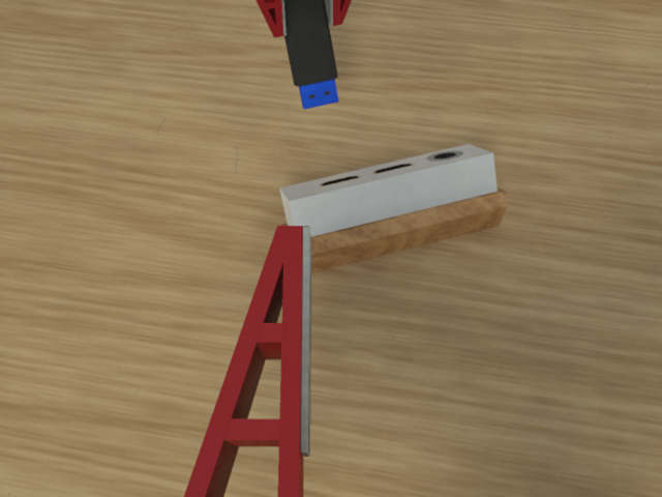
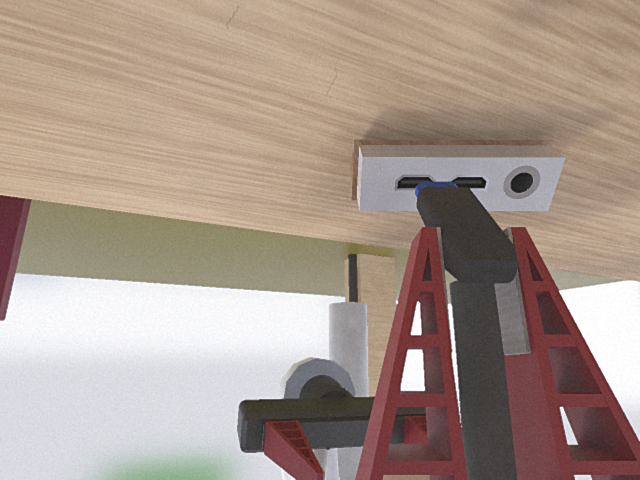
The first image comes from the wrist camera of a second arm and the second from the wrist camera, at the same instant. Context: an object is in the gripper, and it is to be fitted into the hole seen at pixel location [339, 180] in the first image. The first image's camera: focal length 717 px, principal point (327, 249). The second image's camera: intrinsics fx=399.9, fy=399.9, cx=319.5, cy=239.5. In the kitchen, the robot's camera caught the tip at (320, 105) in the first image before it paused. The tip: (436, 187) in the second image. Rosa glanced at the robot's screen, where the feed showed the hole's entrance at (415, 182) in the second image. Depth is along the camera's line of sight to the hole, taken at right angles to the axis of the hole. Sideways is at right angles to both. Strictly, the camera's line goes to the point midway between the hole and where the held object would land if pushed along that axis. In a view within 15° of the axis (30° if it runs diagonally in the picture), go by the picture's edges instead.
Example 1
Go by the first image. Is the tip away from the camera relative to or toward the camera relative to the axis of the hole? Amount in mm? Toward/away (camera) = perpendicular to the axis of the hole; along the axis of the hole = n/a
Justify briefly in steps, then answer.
The first image: tip at (320, 105), hole at (339, 180)
The second image: tip at (436, 187), hole at (415, 182)
Let g be the gap along the axis, d the offset away from the first image's camera, and s the offset to the right in the first image
s ≈ -1.8 mm
In the first image it looks 30.1 mm out along the axis: 0.97 g + 0.23 d = 30.1
In the second image it looks 4.6 mm out along the axis: 0.44 g - 0.68 d + 0.59 s = 4.6
Solving: g = 28.6 mm, d = 10.2 mm
So: away, 10.2 mm
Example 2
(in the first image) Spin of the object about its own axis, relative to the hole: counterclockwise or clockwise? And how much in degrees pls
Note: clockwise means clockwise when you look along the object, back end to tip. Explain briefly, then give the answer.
Across its tip, its midline runs from (303, 109) to (337, 101)
Matched to the hole, that would run from (303, 109) to (337, 101)
So it's rolled about 0°
So: 0°
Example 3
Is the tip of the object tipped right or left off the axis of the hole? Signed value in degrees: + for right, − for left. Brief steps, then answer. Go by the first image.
Tip at (320, 105)
30 mm back along its center line: (305, 25)
If it were straight, that would be at (305, 25)
The difference has a component of 0.0 px right
At about 2.66 px/mm, that's 0.0 / 2.66 = 0.0 mm
Its back end leans asin(0.0 / 30) = 0° that way
So: 0
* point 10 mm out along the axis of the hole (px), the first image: (334, 155)
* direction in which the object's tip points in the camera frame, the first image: [0.18, 0.93, 0.32]
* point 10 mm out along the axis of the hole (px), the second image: (420, 192)
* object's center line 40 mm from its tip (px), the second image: (475, 251)
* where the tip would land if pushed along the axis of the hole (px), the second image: (418, 158)
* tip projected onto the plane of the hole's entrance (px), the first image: (333, 175)
